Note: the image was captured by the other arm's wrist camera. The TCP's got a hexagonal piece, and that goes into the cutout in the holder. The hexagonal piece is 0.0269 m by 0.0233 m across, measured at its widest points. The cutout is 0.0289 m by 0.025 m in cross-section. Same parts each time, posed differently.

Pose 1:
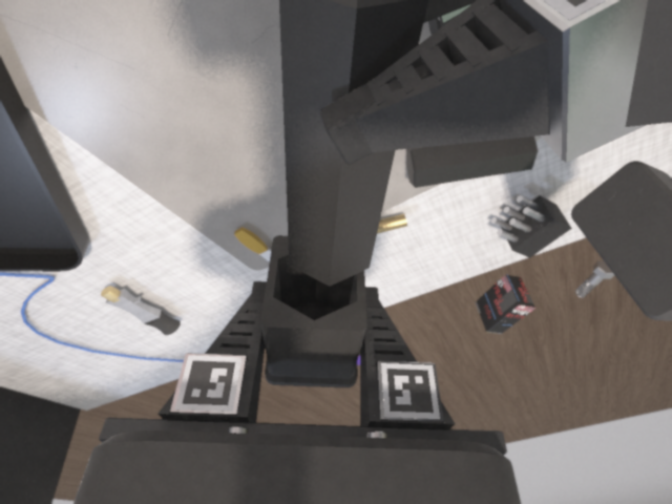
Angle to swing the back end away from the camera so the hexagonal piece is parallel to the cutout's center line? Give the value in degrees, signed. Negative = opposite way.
0
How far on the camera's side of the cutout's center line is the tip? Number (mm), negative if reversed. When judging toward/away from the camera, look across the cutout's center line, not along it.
-5.4
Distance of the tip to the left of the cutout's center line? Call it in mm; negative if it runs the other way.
-3.3
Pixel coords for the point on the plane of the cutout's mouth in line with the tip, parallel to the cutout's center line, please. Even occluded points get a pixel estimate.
(328, 266)

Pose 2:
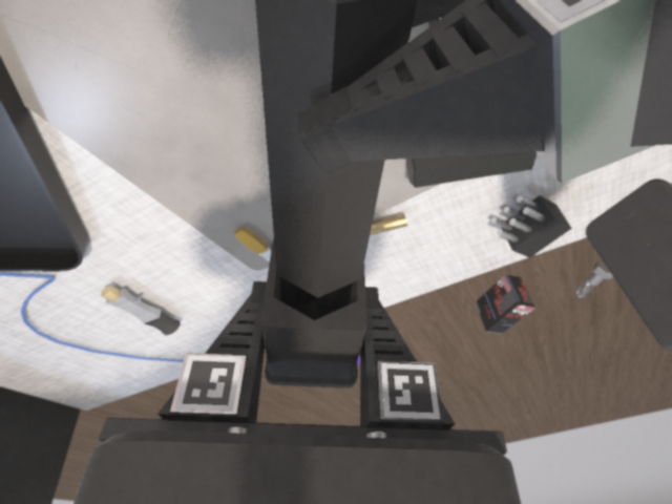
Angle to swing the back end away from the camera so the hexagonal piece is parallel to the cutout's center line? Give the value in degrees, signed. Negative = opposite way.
0
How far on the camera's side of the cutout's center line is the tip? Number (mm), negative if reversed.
0.2
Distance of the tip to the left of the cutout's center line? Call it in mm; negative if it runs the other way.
-0.7
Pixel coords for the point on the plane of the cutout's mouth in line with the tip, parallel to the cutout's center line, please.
(318, 279)

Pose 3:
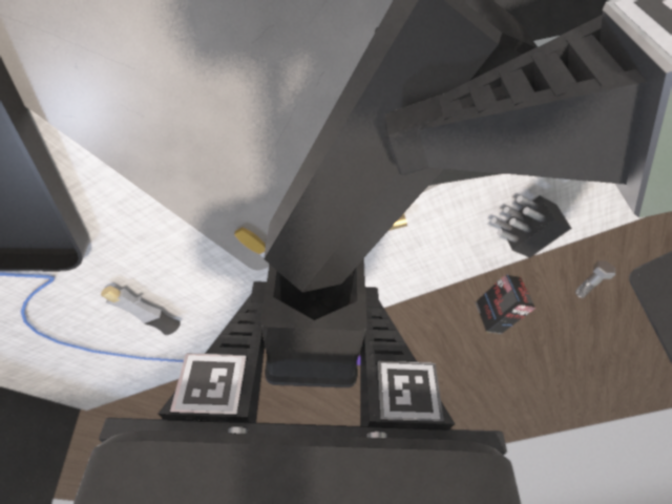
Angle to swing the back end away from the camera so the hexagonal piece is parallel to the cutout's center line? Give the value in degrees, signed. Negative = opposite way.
-1
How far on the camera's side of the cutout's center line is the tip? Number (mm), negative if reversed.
-0.5
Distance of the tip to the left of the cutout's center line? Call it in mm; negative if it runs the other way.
4.0
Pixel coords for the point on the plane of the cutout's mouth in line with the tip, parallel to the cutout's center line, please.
(303, 277)

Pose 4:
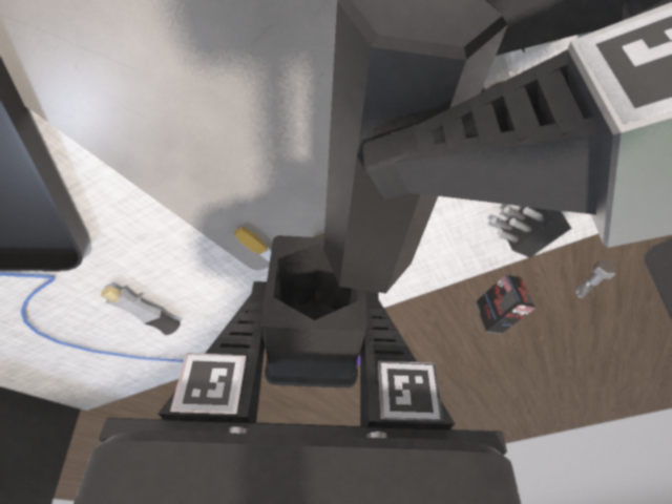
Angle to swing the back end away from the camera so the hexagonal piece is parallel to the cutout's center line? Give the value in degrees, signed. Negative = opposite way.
5
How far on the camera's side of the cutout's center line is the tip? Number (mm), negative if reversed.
-5.9
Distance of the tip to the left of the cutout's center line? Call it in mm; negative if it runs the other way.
-14.5
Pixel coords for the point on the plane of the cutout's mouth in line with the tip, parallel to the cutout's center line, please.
(364, 270)

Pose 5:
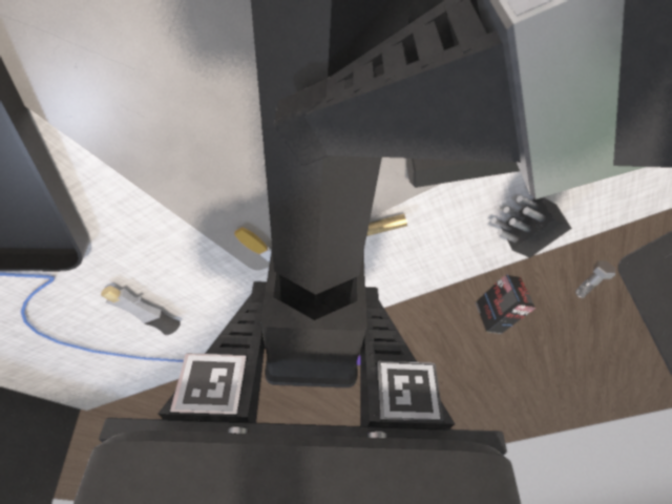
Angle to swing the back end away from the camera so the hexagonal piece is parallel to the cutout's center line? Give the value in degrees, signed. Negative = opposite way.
0
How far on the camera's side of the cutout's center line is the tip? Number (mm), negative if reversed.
0.0
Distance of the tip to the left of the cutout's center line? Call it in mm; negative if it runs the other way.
0.0
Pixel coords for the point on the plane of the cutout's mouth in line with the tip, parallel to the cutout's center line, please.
(316, 279)

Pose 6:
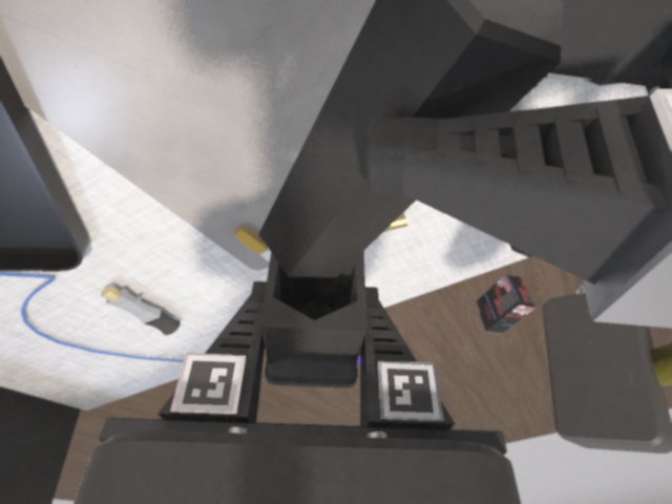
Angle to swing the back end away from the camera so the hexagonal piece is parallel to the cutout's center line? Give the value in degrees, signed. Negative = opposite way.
11
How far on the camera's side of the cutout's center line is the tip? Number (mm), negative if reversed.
-0.5
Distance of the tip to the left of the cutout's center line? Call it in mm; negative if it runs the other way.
3.4
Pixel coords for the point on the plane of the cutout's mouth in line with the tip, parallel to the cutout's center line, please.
(305, 277)

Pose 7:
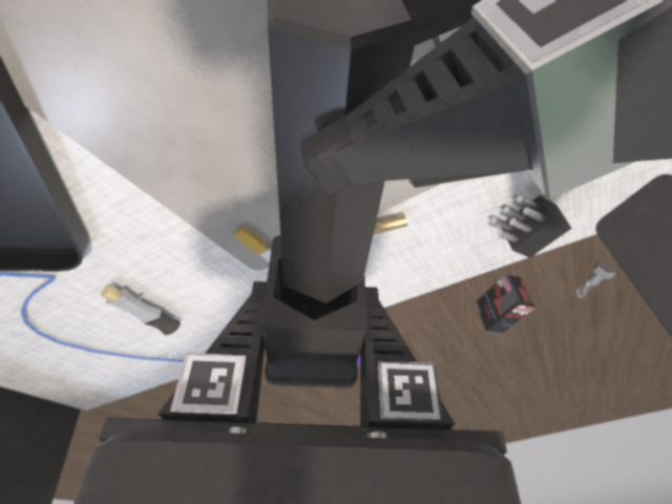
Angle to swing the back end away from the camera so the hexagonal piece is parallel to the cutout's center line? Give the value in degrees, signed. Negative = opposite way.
1
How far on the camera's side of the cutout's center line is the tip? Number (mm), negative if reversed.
-1.9
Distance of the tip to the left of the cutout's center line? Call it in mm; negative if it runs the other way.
-1.3
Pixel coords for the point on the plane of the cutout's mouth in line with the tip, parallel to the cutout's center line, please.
(321, 274)

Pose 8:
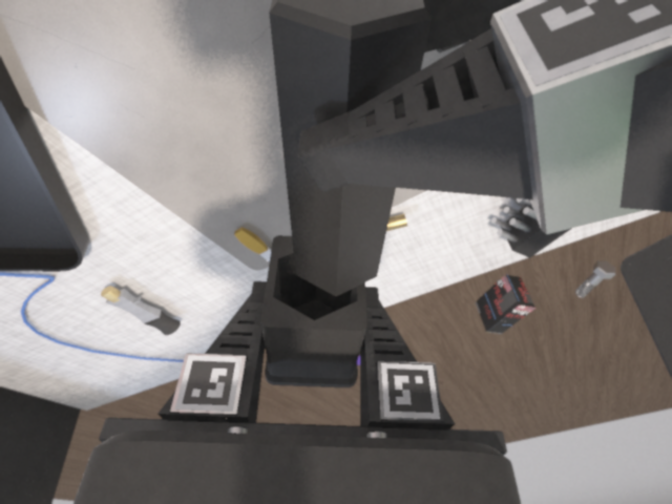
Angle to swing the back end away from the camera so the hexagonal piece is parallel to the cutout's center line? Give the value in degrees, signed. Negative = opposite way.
4
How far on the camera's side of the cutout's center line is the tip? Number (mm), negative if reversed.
-2.9
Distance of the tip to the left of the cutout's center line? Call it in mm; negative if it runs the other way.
-5.6
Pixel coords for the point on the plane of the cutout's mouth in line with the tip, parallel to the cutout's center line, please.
(334, 273)
